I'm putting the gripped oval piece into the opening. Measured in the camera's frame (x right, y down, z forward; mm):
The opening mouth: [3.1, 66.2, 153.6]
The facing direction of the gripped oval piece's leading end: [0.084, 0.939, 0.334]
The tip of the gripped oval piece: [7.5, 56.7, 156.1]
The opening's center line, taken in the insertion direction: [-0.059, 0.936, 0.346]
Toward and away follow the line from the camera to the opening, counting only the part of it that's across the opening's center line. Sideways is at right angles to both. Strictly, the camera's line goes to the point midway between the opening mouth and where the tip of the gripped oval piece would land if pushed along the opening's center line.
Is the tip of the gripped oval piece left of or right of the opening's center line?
right
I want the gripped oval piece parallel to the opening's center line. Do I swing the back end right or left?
right
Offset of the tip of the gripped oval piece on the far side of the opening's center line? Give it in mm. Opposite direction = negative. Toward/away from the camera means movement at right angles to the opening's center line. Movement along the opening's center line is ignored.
6.1
